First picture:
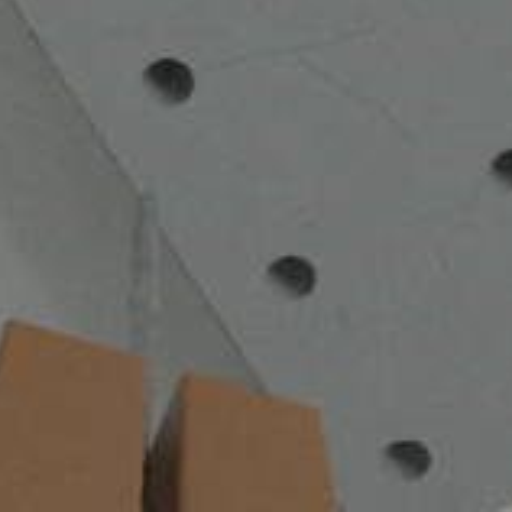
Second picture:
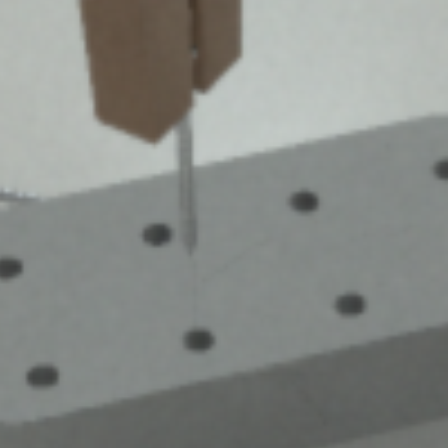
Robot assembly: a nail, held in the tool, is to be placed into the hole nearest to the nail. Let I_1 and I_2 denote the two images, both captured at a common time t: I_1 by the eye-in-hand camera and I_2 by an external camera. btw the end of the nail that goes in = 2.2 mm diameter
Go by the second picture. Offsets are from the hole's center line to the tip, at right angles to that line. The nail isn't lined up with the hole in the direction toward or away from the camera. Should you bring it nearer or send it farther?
Farther

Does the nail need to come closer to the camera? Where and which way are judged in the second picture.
No.

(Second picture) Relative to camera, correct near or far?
Far
